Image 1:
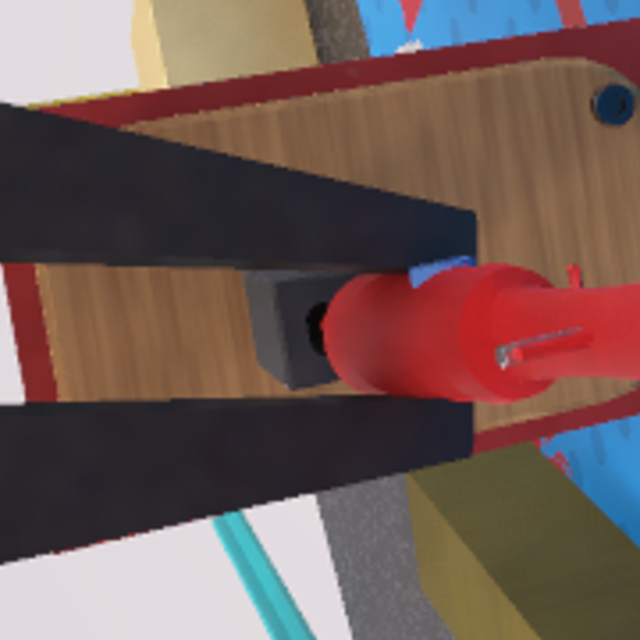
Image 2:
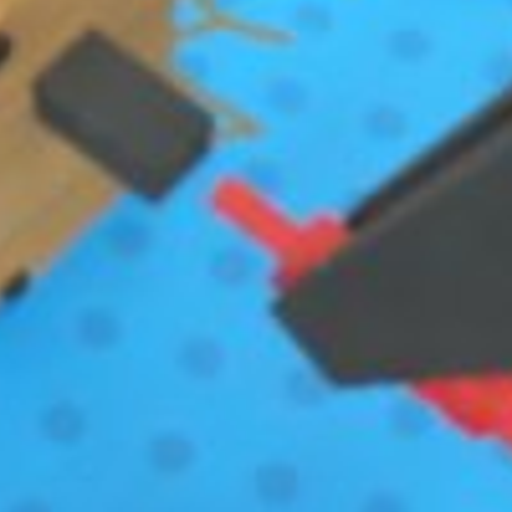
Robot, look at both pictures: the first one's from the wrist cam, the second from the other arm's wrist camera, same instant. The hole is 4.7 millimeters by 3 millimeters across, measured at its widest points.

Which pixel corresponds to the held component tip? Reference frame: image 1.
(337, 334)
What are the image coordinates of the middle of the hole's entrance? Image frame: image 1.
(325, 329)
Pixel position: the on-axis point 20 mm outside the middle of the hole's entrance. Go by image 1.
(375, 356)
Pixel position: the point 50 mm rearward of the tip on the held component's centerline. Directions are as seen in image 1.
(607, 332)
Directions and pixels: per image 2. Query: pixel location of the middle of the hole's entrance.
(185, 163)
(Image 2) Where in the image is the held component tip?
(217, 188)
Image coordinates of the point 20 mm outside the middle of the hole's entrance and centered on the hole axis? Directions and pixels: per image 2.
(339, 280)
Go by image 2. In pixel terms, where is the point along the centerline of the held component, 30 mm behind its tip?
(456, 369)
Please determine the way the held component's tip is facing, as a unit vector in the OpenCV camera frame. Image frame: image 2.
[-0.79, -0.61, 0.02]
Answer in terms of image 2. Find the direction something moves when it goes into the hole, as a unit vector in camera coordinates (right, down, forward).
[-0.76, -0.63, 0.18]
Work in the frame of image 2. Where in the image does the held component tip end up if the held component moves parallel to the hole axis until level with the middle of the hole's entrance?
(185, 164)
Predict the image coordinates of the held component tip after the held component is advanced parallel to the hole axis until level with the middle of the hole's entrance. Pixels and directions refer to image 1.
(327, 328)
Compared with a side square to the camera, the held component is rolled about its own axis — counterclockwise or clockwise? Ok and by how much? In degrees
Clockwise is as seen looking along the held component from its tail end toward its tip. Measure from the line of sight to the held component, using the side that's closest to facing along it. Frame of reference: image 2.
Can't tell exactly from this view: somewhere between 45° clockwise and 14° counterclockwise. A closer look or another angle would help.
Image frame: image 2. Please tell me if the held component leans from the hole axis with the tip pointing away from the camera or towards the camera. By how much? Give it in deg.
towards, 10°
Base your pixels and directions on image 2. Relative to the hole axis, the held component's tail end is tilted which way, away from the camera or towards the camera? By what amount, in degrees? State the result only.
away, 10°
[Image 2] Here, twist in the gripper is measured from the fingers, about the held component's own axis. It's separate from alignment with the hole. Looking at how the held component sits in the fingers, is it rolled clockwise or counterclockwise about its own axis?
counterclockwise
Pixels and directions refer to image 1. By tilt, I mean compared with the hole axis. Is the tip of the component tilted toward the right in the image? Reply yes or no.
no
